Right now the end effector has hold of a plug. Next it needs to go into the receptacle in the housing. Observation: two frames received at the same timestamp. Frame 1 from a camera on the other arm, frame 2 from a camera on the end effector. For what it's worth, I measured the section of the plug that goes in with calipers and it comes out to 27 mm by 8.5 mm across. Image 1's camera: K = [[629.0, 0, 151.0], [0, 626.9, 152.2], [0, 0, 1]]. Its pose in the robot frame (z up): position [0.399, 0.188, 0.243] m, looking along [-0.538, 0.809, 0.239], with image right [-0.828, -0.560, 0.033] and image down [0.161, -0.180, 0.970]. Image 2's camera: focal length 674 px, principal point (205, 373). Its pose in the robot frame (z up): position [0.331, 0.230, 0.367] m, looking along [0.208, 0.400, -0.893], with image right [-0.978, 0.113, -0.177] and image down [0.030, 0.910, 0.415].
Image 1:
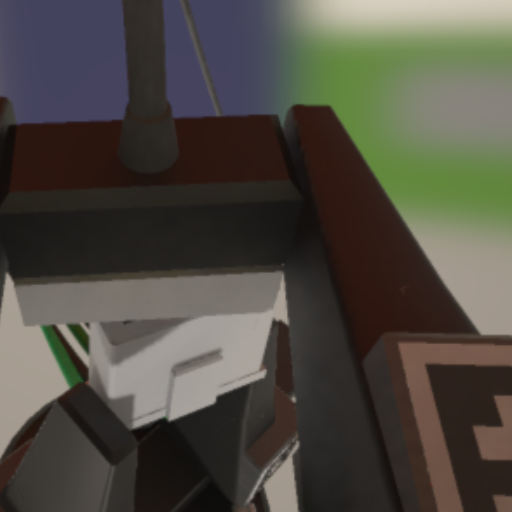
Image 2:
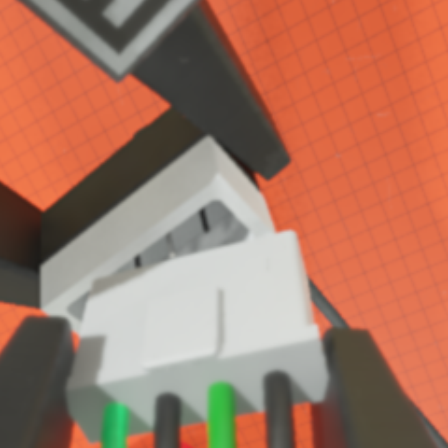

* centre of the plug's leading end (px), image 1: (188, 293)
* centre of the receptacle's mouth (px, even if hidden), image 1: (146, 275)
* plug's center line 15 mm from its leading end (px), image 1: (178, 361)
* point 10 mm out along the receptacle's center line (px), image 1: (145, 313)
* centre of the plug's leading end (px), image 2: (199, 280)
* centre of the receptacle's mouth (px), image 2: (157, 274)
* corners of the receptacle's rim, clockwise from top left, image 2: (62, 309), (217, 195), (257, 237), (107, 339)
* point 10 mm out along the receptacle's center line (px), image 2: (165, 326)
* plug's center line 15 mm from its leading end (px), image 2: (196, 359)
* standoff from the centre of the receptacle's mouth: 0.58 cm
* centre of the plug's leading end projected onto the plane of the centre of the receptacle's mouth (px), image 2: (192, 251)
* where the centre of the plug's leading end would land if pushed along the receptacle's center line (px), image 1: (190, 270)
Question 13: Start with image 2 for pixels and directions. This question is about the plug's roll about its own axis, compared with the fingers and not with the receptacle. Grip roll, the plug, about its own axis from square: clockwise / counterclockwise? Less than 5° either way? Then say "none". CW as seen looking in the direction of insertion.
counterclockwise
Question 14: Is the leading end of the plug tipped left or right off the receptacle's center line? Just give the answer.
right
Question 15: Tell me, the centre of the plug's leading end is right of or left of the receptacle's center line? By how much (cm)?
0.53 cm right
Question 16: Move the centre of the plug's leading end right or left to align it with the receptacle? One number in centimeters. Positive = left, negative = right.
0.53
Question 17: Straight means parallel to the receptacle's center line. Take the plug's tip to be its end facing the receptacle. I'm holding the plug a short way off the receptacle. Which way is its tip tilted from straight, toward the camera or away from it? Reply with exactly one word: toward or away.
away
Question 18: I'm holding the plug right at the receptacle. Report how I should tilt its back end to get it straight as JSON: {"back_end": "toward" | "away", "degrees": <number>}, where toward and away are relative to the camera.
{"back_end": "away", "degrees": 8}
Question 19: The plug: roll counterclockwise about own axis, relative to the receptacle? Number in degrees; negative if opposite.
-21
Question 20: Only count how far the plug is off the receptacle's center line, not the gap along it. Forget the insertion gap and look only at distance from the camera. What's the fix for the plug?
Move it away from the camera.
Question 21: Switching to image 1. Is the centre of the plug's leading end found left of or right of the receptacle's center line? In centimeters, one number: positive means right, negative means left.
0.59
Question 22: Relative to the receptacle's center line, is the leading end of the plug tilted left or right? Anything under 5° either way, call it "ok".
ok
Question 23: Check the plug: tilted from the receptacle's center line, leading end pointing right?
yes
